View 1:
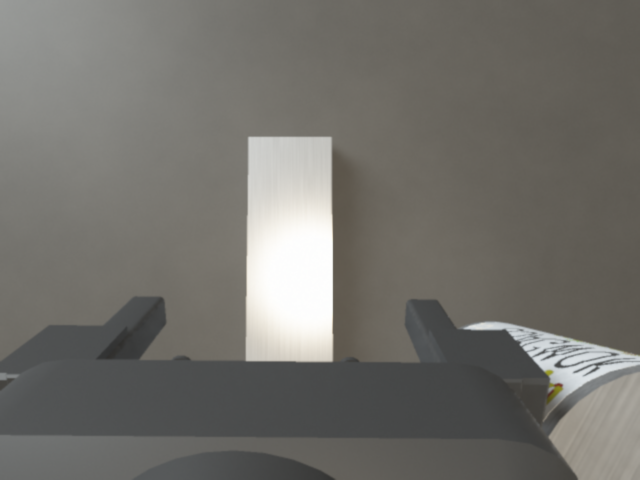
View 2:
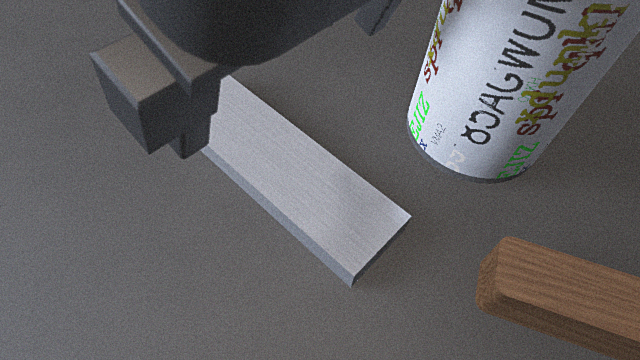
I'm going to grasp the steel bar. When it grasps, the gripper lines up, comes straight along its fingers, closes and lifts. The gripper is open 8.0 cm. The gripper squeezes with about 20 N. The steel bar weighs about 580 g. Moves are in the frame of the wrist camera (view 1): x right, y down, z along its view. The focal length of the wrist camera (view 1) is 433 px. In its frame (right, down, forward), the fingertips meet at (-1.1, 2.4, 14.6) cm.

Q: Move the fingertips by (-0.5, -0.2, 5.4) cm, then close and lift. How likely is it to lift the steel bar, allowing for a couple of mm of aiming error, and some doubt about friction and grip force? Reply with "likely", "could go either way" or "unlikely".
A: could go either way
